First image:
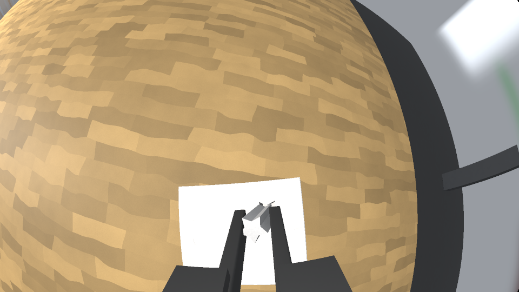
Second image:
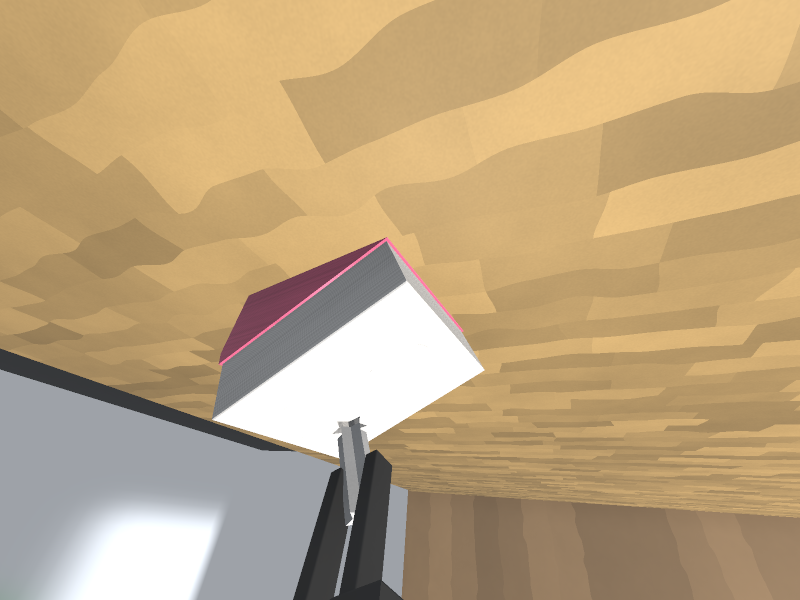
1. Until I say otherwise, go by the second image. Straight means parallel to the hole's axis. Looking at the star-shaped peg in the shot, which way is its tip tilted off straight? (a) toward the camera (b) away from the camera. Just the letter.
b
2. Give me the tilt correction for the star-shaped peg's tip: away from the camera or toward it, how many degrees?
Toward the camera, 11°
